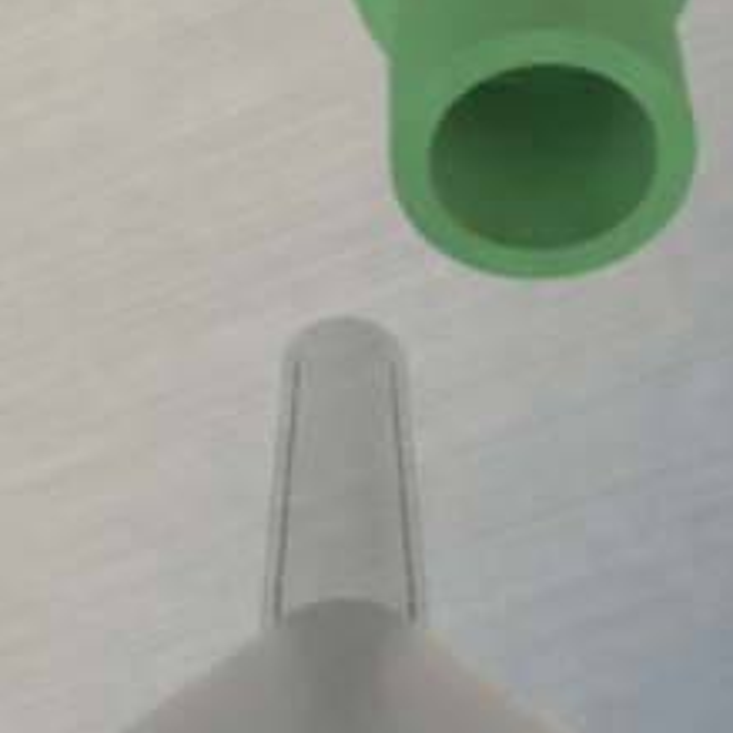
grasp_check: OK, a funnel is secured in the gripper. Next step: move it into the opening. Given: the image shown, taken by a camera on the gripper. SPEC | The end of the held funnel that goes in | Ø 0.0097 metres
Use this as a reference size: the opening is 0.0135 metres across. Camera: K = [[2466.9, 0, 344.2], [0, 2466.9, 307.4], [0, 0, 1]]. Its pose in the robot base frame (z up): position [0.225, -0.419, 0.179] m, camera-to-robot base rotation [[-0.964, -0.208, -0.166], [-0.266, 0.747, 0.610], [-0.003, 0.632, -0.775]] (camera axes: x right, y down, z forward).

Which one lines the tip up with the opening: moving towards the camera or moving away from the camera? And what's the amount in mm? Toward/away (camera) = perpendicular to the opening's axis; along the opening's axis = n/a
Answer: 15.0 mm towards
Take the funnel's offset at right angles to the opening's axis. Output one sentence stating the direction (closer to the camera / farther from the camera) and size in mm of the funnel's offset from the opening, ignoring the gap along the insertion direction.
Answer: The funnel is 15.0 mm farther from the camera.
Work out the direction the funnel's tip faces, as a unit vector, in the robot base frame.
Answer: [0.00, 0.02, -1.00]
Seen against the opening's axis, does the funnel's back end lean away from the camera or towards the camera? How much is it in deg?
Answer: 1 degree towards
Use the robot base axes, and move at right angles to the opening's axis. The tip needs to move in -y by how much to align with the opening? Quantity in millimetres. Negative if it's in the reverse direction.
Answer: 18.2
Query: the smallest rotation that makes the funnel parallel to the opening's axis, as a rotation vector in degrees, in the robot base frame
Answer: [-1, 0, 0]
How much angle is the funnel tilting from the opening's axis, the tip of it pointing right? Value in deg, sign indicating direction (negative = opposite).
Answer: 0
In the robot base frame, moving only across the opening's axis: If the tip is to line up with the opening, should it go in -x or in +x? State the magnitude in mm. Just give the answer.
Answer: 7.0 mm -x
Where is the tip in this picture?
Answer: [344, 365]
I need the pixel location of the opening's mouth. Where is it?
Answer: [542, 159]
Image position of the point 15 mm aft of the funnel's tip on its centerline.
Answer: [344, 531]
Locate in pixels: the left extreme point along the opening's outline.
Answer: [427, 165]
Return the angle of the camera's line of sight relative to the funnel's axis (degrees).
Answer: 40
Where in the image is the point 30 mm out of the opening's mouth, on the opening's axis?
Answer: [579, 517]
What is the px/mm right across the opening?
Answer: 17.1
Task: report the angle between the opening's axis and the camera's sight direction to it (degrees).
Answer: 36
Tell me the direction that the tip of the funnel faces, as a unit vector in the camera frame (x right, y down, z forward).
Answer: [0.00, -0.62, 0.79]
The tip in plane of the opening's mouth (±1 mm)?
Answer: Yes
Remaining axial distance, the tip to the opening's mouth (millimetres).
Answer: 0.2 mm
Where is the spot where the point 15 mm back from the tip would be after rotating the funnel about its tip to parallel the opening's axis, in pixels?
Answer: [343, 534]
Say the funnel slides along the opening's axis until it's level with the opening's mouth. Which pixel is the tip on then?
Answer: [344, 363]
